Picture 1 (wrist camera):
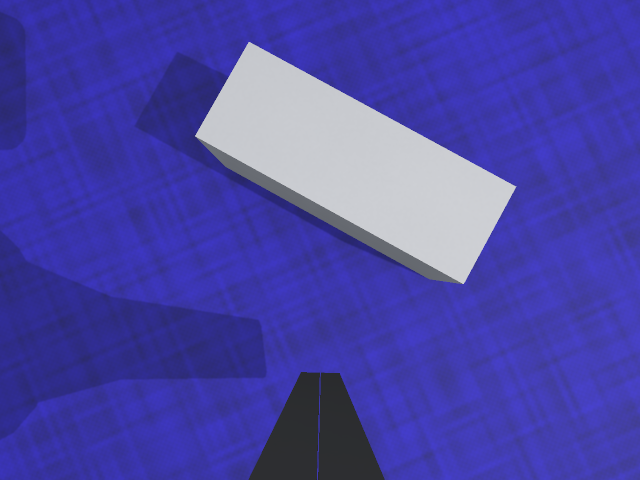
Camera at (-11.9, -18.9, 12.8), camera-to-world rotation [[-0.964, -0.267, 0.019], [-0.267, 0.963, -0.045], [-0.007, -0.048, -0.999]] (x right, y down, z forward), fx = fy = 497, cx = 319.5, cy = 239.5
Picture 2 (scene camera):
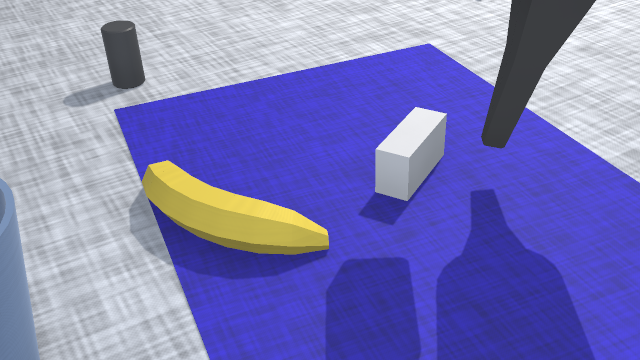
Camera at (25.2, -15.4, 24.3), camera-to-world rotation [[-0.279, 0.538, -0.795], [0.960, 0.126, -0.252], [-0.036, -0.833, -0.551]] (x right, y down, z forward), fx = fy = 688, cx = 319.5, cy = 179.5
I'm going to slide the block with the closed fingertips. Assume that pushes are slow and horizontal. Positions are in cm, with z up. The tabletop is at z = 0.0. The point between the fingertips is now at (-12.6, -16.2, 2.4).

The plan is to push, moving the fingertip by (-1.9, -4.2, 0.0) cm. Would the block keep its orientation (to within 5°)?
No

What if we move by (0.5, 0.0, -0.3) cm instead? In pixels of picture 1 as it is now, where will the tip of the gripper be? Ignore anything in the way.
(294, 389)

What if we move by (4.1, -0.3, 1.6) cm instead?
(99, 344)
